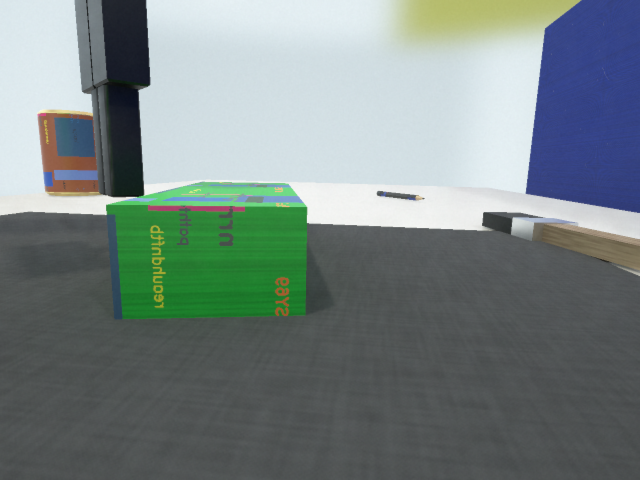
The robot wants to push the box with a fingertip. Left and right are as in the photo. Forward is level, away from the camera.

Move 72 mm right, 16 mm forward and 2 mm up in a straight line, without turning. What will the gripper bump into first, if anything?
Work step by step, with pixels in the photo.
Path of the gripper's tip: (121, 195) to (263, 192)
Height above the table: 30 mm to 32 mm
After 19 mm, a finger hits the box at (181, 186).
Answer: The box
